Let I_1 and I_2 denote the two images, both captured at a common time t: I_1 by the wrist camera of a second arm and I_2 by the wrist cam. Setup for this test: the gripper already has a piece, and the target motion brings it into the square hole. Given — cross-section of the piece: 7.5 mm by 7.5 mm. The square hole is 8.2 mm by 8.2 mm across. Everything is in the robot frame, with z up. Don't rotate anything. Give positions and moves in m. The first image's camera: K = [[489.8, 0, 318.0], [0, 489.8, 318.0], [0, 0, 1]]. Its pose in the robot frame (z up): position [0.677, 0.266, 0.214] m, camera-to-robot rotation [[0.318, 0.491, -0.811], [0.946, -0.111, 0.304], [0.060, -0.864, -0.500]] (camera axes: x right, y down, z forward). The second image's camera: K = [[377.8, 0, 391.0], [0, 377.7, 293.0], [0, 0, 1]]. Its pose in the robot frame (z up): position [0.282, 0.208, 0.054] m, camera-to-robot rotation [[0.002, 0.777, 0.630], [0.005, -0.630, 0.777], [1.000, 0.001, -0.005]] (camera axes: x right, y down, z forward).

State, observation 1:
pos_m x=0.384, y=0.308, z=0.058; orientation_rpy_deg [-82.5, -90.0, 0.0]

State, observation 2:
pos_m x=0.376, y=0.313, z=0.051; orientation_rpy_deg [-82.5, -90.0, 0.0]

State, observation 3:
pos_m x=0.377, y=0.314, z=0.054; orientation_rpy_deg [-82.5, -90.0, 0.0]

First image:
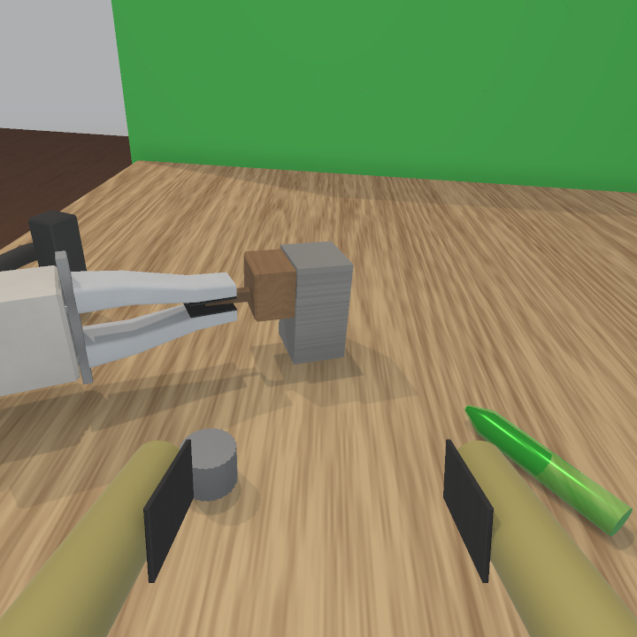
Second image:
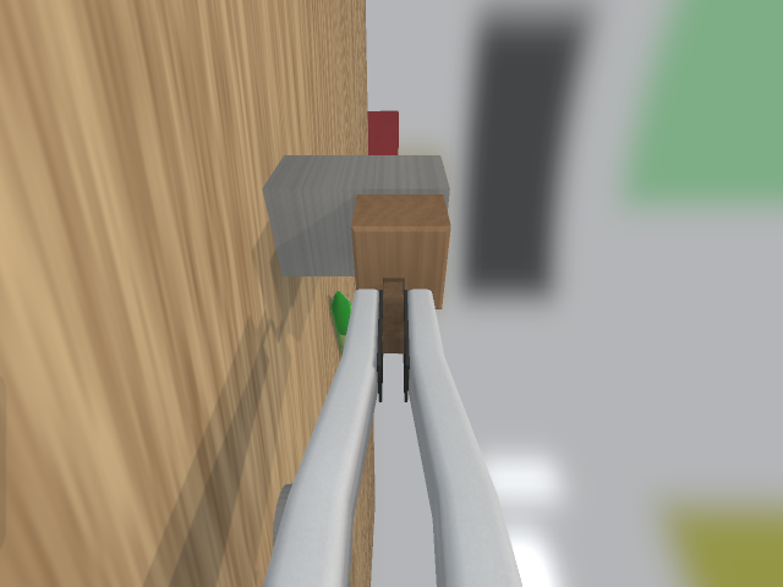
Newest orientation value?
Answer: [-82.5, -90.0, 0.0]
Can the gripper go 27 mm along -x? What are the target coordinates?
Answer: x=0.350, y=0.314, z=0.054
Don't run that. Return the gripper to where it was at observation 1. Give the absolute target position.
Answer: x=0.384, y=0.308, z=0.058
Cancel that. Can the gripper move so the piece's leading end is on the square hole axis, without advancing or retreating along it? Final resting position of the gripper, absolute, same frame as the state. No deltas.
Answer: x=0.377, y=0.314, z=0.054
